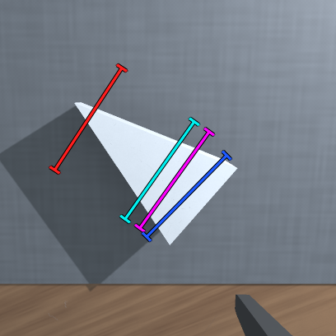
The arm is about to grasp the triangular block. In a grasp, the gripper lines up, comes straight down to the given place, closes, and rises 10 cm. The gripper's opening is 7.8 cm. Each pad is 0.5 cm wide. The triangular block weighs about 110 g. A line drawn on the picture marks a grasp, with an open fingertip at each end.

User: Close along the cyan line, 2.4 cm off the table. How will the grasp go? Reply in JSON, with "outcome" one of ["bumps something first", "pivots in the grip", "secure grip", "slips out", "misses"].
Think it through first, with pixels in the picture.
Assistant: Open fingertips: [125, 219] and [194, 121]
Way in: clear.
The fingers overlap it by 1.3 cm from their tips.
Width at the pads: 4.5 cm
Once gripped, the pads press on it about 20° from head-on.
Weight: about 110 g
Center of mass: [159, 168], 0.1 cm horizontally from the middle of where it's gripped
The pads can hold that.
Answer: {"outcome": "secure grip"}
